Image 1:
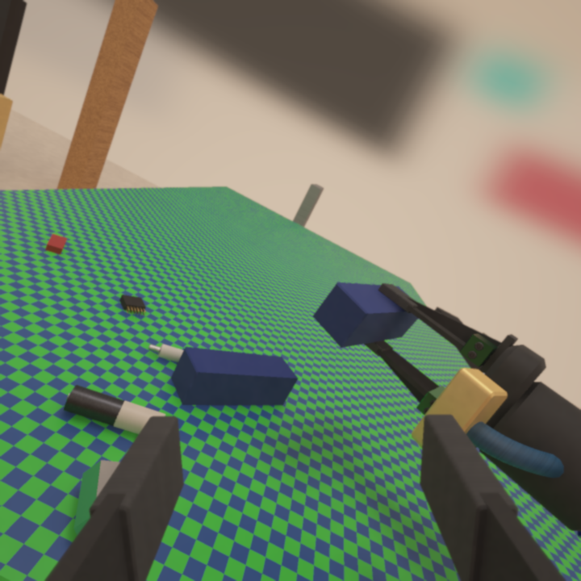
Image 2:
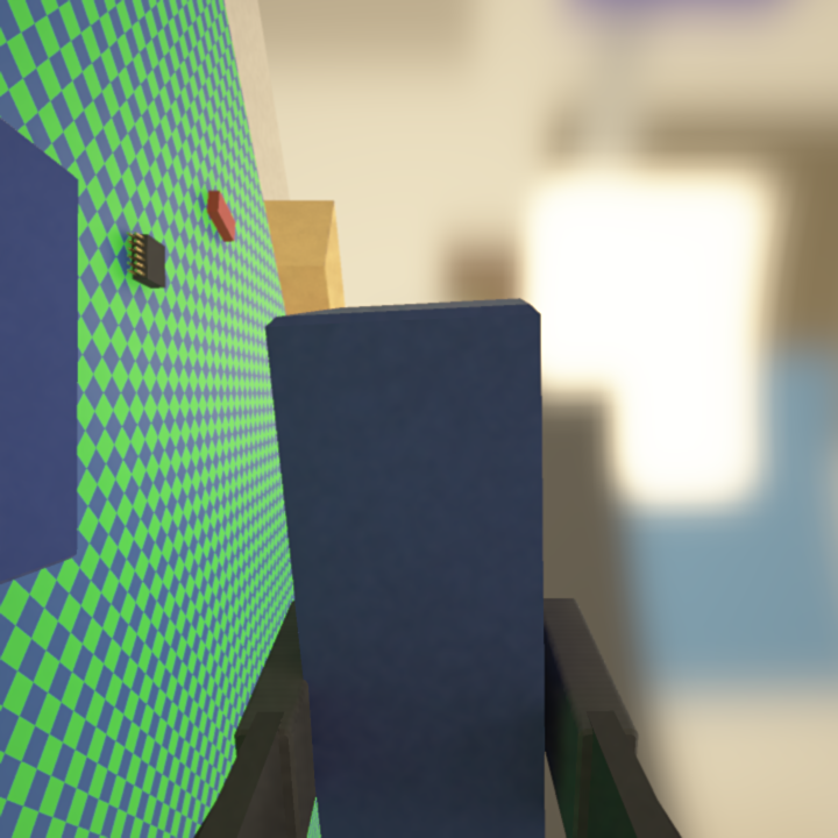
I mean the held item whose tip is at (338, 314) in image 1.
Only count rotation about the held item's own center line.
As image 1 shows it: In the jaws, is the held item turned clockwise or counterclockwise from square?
Clockwise

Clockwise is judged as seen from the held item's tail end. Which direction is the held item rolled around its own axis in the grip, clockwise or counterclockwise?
Counterclockwise

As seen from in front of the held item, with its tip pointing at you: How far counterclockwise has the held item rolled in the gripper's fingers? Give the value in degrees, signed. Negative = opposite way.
-6
